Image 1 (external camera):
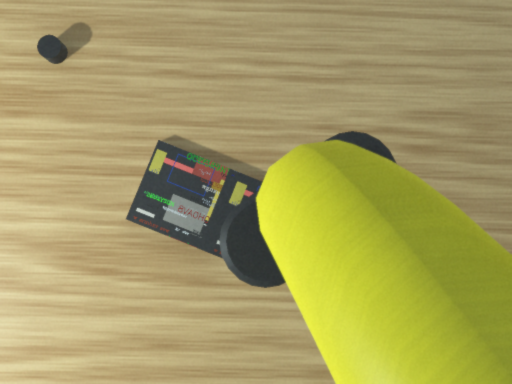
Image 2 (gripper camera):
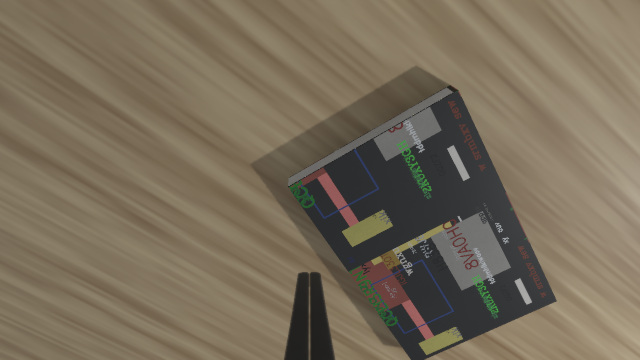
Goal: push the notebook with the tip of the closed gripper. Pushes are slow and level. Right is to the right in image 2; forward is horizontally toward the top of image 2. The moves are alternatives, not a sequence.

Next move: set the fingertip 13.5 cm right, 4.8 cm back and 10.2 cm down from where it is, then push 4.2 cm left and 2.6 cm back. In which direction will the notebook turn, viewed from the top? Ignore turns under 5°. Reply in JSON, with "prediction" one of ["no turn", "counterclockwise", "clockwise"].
{"prediction": "clockwise"}

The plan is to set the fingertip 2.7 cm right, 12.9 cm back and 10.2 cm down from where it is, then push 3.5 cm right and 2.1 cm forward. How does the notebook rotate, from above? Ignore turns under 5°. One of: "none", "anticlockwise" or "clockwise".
anticlockwise

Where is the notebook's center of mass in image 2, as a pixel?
[429, 242]

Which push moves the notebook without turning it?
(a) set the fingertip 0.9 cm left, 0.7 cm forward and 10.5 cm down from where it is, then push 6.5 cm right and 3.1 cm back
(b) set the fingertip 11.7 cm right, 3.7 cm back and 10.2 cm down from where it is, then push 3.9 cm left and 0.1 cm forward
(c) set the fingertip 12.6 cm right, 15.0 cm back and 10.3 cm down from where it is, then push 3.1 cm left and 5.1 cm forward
(c)

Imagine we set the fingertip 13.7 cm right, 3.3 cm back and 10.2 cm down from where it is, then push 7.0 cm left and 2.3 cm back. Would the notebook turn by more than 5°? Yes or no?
No

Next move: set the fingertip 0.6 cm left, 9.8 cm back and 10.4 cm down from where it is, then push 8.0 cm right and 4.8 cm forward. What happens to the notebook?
It slides along with almost no turn.

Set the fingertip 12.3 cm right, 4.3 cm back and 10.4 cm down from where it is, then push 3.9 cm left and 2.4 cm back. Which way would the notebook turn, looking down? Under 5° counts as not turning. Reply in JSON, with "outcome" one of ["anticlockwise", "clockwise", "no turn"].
{"outcome": "clockwise"}

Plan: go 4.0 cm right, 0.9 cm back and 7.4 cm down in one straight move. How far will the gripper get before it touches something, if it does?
All the way
